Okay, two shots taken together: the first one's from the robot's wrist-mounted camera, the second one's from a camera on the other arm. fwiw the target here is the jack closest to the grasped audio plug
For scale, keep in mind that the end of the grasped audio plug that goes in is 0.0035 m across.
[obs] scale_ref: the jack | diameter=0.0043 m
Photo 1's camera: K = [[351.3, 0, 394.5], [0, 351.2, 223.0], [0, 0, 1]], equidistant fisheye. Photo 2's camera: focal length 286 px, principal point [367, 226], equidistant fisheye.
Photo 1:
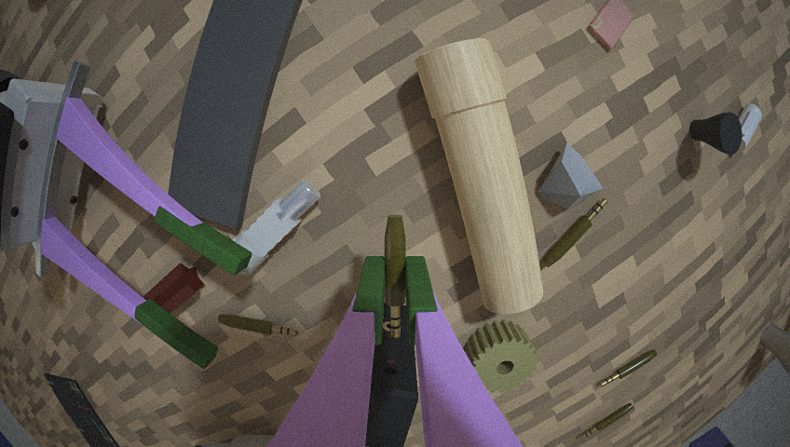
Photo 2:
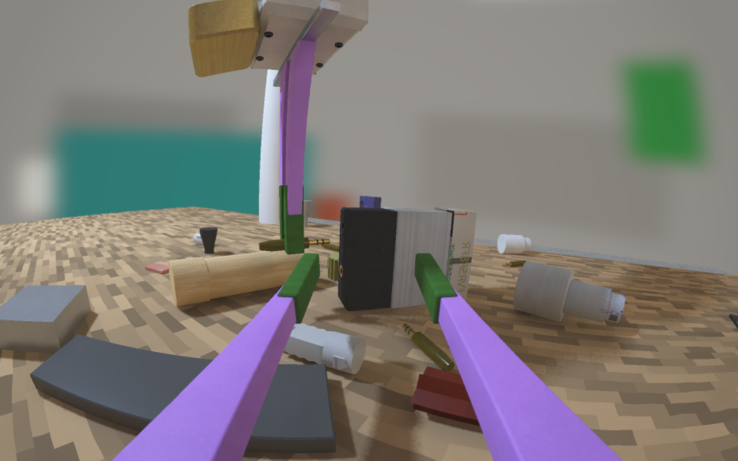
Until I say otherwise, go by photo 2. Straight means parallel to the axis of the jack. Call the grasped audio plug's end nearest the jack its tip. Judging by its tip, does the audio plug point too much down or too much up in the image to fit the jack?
up
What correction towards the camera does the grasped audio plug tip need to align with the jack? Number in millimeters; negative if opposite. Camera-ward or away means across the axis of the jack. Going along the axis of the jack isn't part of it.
1.7
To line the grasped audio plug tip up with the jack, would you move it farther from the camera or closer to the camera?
Closer
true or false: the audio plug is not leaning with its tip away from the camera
false
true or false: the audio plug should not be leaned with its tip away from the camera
true
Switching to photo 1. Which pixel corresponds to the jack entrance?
[390, 370]
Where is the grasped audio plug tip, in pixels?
[394, 336]
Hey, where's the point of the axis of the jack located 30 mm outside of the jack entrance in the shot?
[406, 296]
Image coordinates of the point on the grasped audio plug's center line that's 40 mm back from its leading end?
[394, 227]
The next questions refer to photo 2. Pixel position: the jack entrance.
[342, 225]
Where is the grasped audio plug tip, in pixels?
[329, 241]
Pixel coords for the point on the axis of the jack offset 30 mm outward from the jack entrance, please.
[294, 225]
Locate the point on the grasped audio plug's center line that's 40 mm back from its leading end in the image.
[265, 246]
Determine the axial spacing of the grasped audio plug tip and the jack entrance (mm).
8.3 mm
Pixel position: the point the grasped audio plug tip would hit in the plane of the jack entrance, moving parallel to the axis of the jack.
[342, 241]
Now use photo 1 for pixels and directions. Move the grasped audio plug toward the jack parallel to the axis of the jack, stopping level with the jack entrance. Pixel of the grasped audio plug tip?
[391, 354]
